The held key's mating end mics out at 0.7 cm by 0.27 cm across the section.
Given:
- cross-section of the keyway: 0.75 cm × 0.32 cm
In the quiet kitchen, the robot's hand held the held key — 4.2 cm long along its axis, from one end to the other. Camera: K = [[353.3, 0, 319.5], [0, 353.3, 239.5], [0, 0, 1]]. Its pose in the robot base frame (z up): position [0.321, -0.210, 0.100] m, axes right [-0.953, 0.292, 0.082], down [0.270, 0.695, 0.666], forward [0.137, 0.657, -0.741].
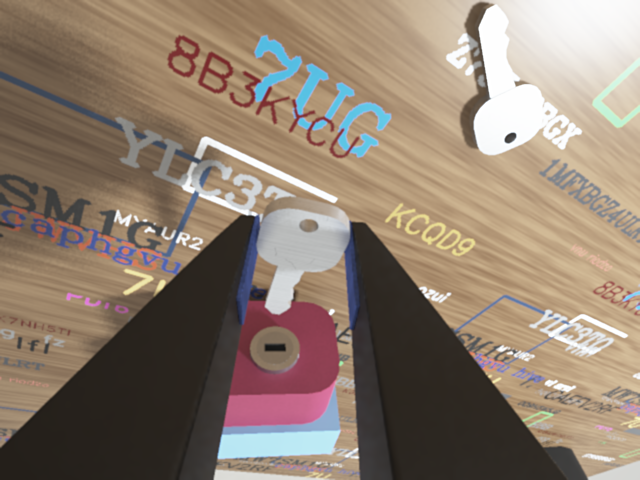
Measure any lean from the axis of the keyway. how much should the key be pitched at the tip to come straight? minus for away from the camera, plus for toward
+7°

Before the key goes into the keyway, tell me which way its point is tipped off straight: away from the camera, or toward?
Away

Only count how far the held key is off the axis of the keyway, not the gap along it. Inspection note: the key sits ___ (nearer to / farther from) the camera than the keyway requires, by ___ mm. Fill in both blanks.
Nearer to, 6.3 mm

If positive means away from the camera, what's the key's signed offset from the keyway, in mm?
-6.3 mm

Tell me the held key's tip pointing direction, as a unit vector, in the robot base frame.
[0.53, 0.84, -0.13]

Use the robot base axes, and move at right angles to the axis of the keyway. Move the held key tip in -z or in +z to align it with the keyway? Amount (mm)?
-z, 6.2 mm

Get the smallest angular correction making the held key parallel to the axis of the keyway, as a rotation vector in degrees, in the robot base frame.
[7, -3, 8]

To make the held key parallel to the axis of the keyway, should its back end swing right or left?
Left

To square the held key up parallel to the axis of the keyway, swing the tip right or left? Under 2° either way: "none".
Right

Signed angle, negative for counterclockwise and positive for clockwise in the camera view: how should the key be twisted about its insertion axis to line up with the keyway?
-5°

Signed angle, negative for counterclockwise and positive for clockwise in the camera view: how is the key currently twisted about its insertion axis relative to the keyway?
5°
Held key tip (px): [275, 309]
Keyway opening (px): [275, 347]
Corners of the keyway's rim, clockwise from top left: [264, 343], [285, 343], [285, 351], [264, 351]
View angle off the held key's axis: 31°
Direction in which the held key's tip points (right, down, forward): [-0.27, 0.64, 0.72]

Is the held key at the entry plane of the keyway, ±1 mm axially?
No
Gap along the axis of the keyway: 29.9 mm
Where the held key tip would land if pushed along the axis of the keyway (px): [271, 363]
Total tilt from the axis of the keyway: 11°
